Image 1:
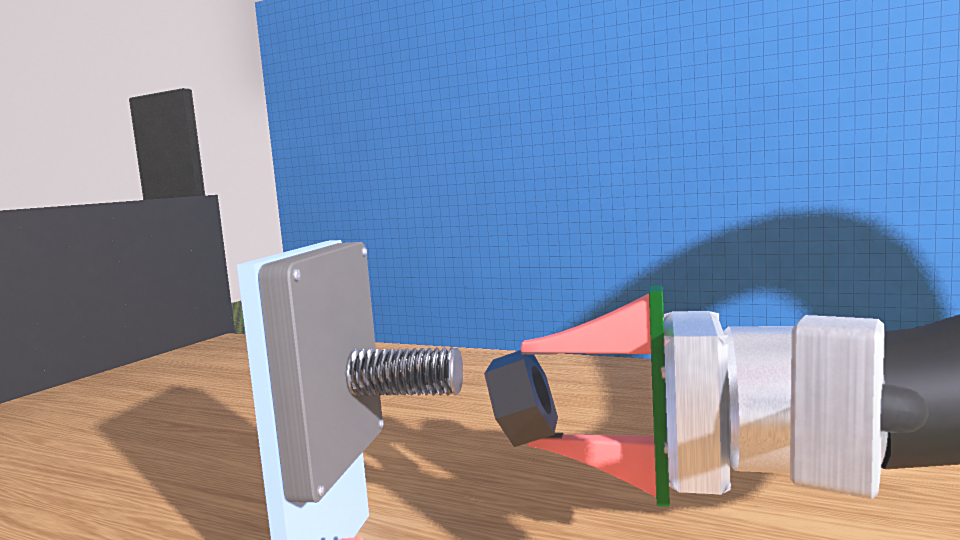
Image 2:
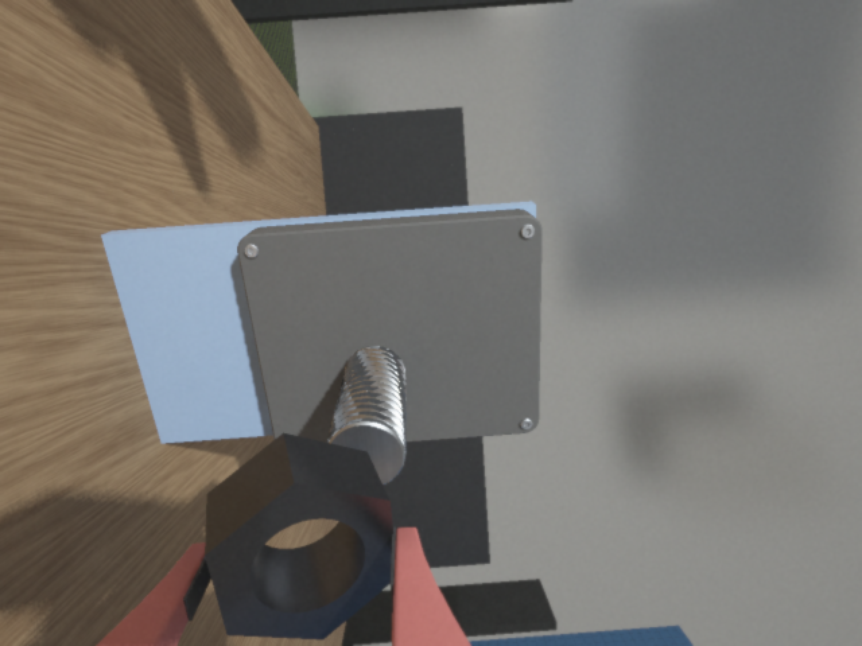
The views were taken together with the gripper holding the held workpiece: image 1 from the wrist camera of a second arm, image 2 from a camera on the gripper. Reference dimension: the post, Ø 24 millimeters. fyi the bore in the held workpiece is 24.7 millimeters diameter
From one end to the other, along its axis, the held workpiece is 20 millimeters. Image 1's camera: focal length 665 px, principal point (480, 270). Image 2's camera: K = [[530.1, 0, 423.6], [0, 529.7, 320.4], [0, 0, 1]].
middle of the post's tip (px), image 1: (458, 371)
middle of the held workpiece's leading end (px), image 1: (502, 402)
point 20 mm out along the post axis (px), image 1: (497, 370)
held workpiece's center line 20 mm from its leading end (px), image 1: (540, 389)
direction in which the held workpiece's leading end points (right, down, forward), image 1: [-0.91, 0.35, 0.24]
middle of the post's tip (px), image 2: (365, 457)
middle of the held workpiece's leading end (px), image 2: (297, 507)
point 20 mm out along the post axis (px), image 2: (359, 504)
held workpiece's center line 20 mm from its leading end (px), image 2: (309, 565)
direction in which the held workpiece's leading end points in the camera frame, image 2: [-0.34, -0.32, 0.88]
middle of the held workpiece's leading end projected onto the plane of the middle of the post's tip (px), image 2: (311, 455)
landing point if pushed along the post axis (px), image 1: (459, 402)

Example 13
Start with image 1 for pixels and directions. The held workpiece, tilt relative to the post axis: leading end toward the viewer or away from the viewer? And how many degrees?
away, 6 degrees

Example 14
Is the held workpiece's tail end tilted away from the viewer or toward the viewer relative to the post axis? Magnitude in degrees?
toward, 6 degrees

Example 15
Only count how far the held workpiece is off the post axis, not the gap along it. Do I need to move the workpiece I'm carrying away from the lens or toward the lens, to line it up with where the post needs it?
I need to move it toward the lens.

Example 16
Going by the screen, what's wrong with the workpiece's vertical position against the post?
It's low

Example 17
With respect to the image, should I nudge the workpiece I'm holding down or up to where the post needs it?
up
